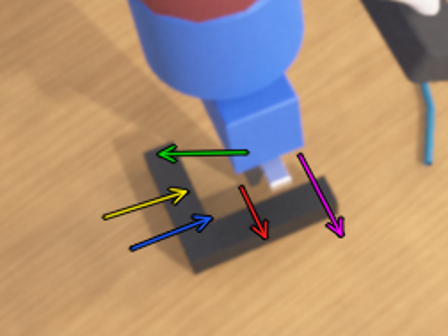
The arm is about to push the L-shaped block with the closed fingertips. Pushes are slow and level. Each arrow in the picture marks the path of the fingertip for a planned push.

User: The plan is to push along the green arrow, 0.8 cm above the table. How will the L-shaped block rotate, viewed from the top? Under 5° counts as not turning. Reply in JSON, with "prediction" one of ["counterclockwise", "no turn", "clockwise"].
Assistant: {"prediction": "counterclockwise"}
